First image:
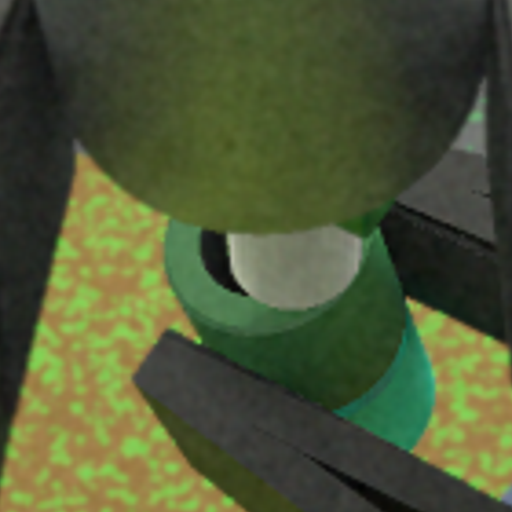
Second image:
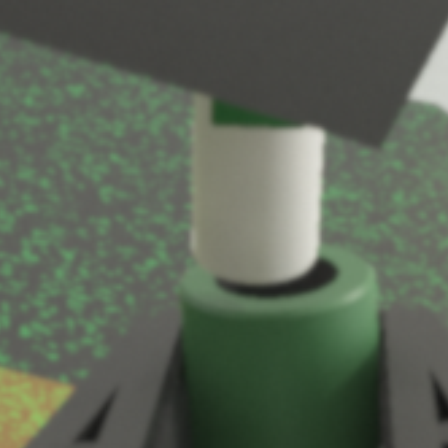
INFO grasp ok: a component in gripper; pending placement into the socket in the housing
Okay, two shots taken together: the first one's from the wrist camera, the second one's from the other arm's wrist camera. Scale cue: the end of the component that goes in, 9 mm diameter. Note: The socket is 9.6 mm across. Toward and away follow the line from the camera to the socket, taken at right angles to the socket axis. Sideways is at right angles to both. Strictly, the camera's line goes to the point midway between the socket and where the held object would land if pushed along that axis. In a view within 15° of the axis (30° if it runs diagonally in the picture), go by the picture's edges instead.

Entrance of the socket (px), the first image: [265, 234]
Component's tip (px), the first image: [296, 252]
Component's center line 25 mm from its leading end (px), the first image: [274, 50]
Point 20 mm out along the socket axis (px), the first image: [196, 89]
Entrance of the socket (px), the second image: [277, 274]
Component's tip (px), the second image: [254, 254]
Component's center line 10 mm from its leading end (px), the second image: [258, 129]
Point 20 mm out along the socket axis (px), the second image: [259, 17]
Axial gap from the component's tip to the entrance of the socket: 3 mm
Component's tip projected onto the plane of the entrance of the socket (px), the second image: [257, 298]
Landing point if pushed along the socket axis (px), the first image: [307, 275]
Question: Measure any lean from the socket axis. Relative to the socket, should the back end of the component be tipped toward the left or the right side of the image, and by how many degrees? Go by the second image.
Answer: Toward the left side, 5.3 degrees
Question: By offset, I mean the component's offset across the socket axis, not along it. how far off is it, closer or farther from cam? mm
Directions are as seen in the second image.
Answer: closer, 4 mm
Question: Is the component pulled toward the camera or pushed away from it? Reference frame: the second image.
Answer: pulled
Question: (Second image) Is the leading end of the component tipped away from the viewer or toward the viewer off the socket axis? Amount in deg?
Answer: Away, 7.3°
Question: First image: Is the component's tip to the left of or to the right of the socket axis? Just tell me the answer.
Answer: Right
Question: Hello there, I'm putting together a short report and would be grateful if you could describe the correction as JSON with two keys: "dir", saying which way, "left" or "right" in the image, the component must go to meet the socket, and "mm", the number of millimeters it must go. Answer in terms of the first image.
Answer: {"dir": "left", "mm": 1}
